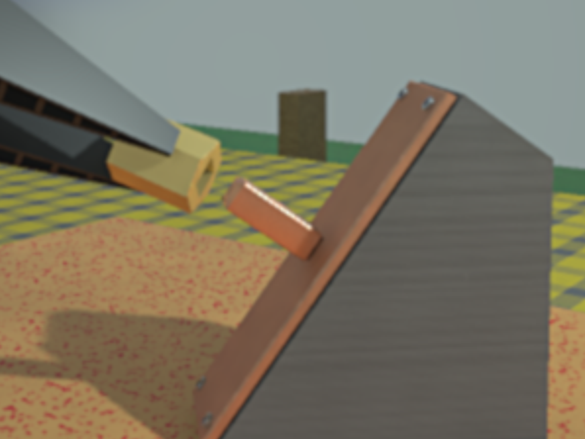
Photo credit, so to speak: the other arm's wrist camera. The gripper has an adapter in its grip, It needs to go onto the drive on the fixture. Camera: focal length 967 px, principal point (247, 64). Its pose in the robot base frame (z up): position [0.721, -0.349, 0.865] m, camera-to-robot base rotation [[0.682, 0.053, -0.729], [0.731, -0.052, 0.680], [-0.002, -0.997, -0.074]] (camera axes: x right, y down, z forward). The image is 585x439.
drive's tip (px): (229, 189)
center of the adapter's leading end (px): (205, 177)
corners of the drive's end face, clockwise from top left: (236, 176), (238, 181), (223, 203), (220, 198)
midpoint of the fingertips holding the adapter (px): (162, 162)
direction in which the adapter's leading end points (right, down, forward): [0.90, 0.35, -0.27]
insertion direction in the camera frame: [0.81, 0.57, 0.14]
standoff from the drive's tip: 0.71 cm
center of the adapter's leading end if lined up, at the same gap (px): (209, 176)
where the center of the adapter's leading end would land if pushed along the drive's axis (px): (225, 191)
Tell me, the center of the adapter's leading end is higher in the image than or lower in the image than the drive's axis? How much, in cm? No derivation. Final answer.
lower, 0.10 cm
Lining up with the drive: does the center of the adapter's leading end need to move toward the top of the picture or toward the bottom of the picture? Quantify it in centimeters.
up, 0.10 cm
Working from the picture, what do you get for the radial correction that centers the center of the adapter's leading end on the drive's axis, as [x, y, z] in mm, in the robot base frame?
[4.3, -2.1, 1.3]
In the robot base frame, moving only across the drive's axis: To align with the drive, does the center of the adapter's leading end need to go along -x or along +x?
+x
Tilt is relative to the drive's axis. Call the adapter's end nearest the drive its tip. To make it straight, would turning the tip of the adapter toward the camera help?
No
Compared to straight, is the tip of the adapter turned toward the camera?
Yes
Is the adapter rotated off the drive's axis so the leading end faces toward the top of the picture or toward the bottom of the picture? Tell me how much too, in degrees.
up, 10 deg
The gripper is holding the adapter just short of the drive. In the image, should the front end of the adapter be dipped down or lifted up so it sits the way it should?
down
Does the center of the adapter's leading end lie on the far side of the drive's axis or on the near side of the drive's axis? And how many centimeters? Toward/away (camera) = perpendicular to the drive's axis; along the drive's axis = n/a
Can't tell exactly from this view: somewhere between 0.10 cm to the near side and 1.20 cm to the far side. I'd look again from closer, or from another side.
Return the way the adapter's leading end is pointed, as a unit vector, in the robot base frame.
[0.83, 0.45, -0.33]
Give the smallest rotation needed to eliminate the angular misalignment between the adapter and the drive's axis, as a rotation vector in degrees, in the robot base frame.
[-2, 19, 19]
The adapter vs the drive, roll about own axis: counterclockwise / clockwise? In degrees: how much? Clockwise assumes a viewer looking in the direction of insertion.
counterclockwise, 28 deg
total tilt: 27 deg
